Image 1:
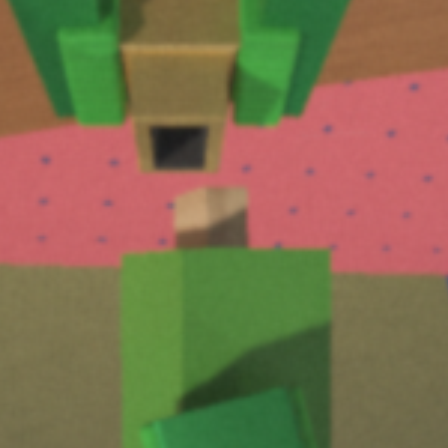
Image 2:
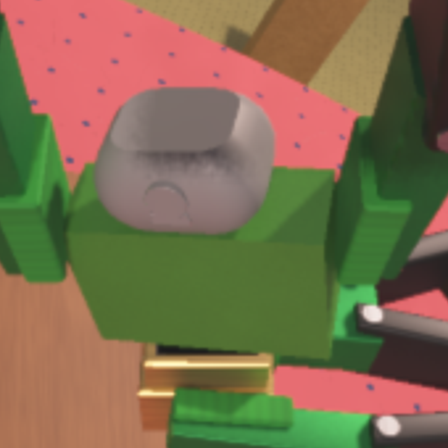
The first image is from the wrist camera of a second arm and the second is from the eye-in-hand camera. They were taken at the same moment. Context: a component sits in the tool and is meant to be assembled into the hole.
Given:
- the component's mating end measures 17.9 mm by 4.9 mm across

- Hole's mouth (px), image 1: (179, 149)
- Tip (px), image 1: (208, 192)
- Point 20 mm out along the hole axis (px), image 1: (179, 303)
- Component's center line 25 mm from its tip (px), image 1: (209, 393)
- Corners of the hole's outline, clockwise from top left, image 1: (152, 126), (205, 126), (201, 169), (156, 169)
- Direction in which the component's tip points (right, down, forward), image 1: [-0.01, -1.00, 0.03]
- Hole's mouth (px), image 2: (207, 340)
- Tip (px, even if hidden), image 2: (226, 336)
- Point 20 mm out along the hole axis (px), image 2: (208, 274)
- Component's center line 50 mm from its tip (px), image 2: (178, 128)
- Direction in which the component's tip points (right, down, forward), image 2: [0.15, 0.55, 0.82]
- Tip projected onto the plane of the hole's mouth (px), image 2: (225, 356)
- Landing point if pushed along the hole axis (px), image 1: (208, 141)
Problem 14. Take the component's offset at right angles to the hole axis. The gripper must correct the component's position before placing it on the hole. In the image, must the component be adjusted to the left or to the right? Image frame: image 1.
To the left
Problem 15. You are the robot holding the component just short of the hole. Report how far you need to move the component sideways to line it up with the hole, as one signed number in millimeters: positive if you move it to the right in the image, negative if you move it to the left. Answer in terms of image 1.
-4 mm
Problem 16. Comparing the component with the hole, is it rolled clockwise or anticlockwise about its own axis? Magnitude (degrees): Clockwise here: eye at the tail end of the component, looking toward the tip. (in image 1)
Clockwise, 12°
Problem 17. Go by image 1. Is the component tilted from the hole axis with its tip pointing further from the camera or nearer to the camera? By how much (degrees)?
Nearer, 9°
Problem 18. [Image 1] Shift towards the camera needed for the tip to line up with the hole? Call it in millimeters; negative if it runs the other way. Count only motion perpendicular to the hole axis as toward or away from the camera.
-4
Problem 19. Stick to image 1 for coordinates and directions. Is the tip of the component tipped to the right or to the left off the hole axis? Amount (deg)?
0°
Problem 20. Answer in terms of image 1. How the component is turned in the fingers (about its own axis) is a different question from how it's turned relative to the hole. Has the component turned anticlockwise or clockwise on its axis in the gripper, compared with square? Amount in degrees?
Clockwise, 12°
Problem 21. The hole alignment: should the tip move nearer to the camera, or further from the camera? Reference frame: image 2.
Further
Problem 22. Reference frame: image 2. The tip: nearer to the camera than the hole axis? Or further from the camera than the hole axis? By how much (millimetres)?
Nearer, 4 mm
